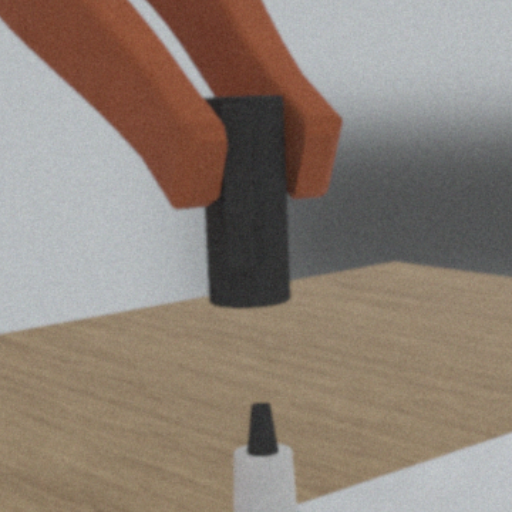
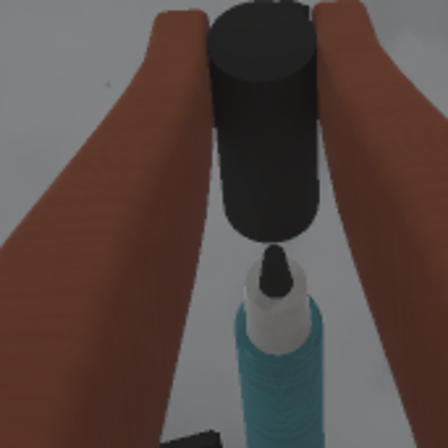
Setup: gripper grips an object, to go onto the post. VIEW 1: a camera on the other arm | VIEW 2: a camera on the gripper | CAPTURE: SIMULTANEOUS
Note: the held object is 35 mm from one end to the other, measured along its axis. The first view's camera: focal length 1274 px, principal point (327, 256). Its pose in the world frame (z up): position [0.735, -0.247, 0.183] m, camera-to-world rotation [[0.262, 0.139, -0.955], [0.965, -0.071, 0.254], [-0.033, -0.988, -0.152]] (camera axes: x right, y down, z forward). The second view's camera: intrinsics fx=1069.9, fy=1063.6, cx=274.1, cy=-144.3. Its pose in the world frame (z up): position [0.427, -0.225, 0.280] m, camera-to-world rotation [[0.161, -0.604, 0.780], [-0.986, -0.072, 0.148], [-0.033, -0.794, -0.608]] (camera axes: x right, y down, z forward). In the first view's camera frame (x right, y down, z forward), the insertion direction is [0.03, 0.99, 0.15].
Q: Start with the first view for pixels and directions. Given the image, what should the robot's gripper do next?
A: Shift the object 1.1 mm to the right and 2.5 mm nearer to the camera. Then guide it straight on.
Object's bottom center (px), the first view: (250, 300)
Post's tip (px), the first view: (260, 404)
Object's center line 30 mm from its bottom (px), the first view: (242, 128)
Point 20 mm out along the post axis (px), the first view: (256, 292)
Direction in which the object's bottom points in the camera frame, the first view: [0.03, 0.99, 0.15]
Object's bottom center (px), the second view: (271, 202)
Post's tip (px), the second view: (274, 254)
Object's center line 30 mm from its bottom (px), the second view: (263, 67)
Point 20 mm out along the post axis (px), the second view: (269, 178)
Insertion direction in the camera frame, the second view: [0.03, 0.79, 0.61]
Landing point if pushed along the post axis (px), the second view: (275, 269)
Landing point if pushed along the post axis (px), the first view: (254, 401)
